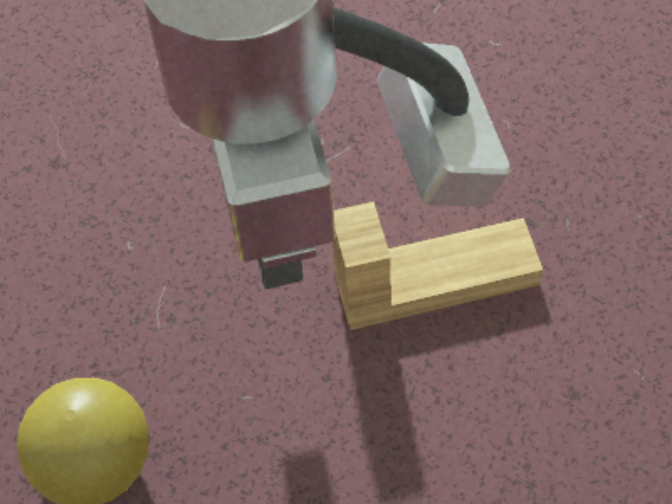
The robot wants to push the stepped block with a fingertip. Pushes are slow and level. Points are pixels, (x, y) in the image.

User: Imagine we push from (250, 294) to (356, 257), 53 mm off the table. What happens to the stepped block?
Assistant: It slides along with almost no turn.
